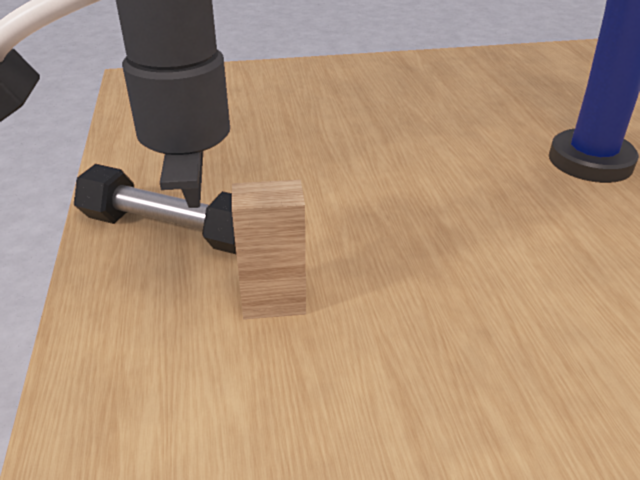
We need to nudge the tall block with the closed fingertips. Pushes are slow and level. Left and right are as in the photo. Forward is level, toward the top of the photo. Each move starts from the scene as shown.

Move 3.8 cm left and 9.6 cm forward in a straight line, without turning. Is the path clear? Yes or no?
Yes

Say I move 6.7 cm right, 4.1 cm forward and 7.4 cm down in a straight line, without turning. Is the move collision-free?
No.
